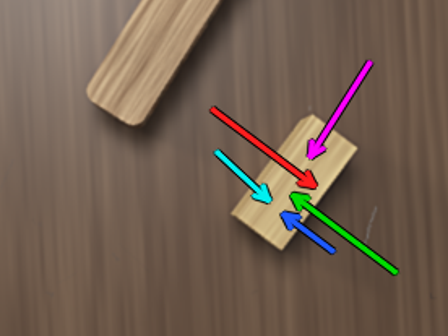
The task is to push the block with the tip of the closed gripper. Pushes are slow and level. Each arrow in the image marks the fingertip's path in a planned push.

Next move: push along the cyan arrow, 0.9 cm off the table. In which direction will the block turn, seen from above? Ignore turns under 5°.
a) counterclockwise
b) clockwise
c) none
a
